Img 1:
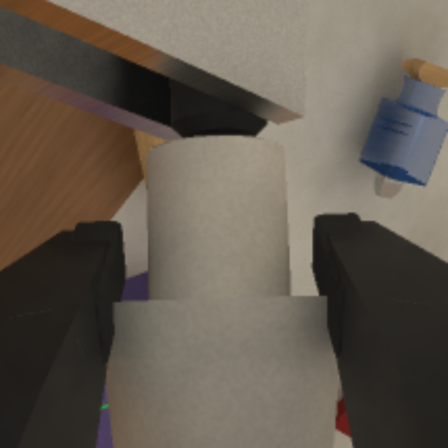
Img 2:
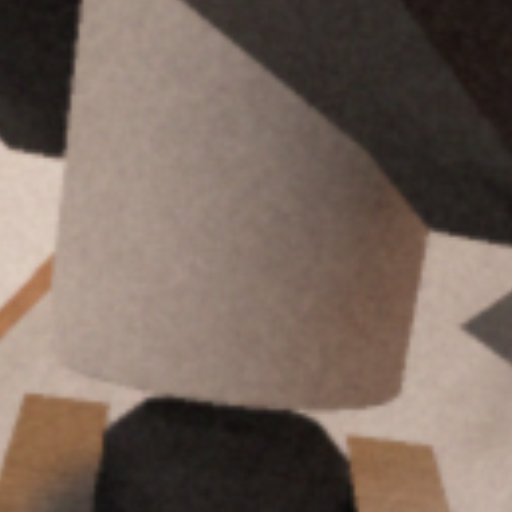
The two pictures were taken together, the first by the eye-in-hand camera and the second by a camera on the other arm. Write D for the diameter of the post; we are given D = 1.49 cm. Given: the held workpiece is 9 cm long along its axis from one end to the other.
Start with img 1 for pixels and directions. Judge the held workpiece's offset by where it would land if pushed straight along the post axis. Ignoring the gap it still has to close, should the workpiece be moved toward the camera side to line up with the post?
No
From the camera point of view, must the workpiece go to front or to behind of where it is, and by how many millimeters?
To behind, 2.1 mm
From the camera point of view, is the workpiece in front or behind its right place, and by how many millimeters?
In front, 2.1 mm
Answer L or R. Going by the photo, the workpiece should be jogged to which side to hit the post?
R
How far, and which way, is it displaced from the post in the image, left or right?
0.8 mm left
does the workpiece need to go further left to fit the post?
no
